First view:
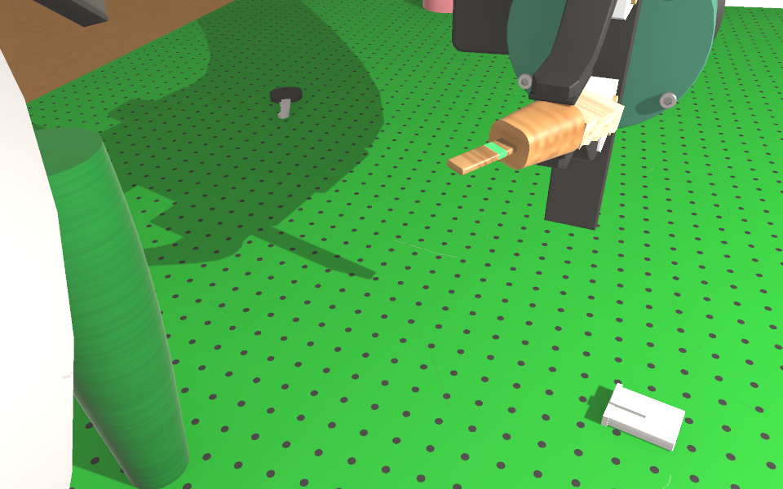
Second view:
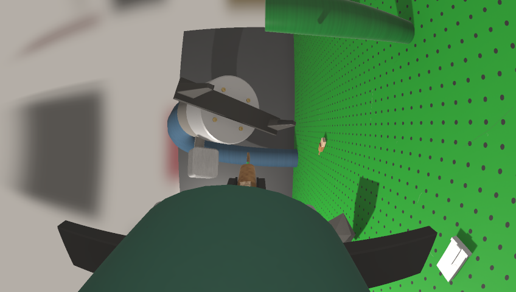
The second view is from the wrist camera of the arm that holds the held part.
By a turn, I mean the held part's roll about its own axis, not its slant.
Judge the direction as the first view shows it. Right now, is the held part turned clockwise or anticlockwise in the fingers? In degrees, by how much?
7° clockwise
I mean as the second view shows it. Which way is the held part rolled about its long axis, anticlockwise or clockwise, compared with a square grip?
anticlockwise
